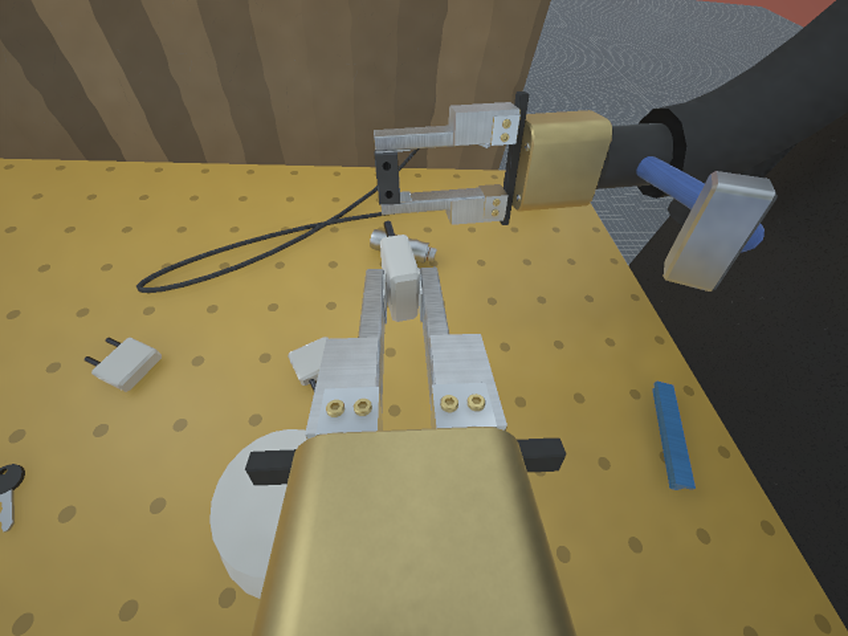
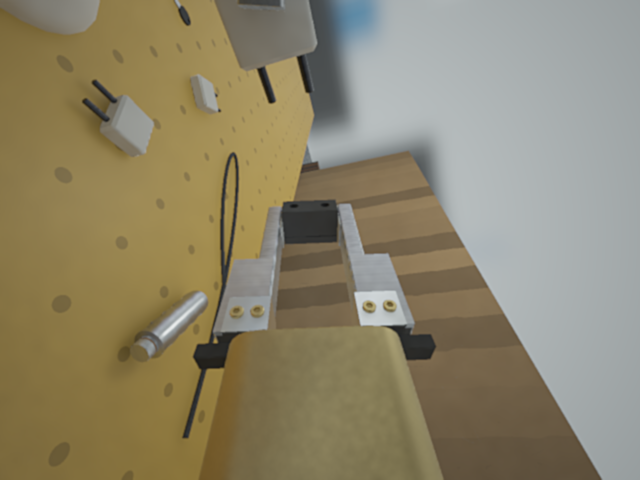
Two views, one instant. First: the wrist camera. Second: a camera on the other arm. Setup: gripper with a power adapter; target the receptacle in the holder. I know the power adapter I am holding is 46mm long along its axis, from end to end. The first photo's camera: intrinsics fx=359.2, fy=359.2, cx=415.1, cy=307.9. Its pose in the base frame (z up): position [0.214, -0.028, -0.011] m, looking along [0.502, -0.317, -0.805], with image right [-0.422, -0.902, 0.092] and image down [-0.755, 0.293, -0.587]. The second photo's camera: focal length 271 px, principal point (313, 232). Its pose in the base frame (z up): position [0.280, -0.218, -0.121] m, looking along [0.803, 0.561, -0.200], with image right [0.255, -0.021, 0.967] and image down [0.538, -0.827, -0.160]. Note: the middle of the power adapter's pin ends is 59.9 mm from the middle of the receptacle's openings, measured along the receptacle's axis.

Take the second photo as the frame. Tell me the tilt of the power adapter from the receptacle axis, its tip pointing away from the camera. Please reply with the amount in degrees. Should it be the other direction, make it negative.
10

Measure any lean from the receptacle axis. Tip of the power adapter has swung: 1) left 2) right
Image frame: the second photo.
2
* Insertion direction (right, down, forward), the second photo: [0.03, 0.84, 0.55]
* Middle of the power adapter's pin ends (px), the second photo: (291, 97)
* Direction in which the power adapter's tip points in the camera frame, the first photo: [-0.23, -0.79, 0.56]
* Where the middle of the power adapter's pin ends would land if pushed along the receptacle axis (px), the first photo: (388, 191)
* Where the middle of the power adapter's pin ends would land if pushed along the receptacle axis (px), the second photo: (297, 205)
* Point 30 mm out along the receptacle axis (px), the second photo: (307, 156)
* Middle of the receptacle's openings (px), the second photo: (309, 205)
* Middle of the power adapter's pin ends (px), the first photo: (387, 236)
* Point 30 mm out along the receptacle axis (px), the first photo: (387, 200)
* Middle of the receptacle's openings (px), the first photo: (387, 180)
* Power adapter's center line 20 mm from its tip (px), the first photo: (395, 263)

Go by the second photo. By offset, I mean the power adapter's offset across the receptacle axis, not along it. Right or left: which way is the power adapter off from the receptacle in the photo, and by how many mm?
Left, 7.1 mm

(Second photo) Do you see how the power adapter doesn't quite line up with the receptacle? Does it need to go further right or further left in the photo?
It needs to go further right.
